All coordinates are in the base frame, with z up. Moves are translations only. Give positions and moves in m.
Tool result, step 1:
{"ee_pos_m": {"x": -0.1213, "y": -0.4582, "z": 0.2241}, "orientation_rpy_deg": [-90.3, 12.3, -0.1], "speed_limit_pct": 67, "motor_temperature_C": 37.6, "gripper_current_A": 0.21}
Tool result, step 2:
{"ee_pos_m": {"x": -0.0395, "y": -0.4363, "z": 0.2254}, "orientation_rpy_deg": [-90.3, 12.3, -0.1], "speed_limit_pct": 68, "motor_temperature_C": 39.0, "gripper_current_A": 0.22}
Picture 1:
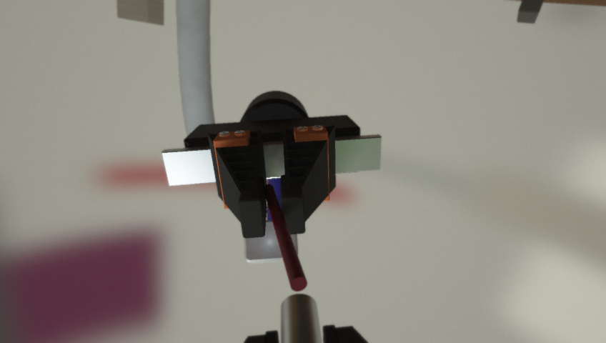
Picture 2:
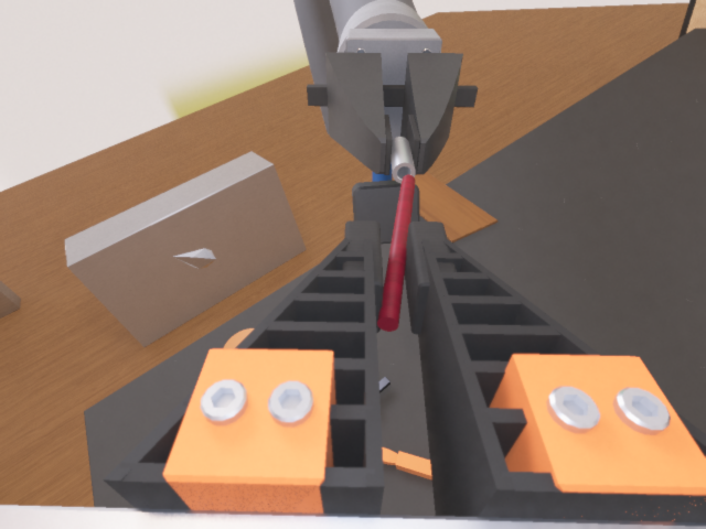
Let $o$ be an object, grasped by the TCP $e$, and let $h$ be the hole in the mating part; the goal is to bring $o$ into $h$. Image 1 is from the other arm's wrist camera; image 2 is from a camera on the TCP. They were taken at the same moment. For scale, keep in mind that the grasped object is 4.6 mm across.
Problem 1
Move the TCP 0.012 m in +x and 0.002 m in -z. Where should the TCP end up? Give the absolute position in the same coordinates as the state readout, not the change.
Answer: {"x": -0.0275, "y": -0.4363, "z": 0.2234}
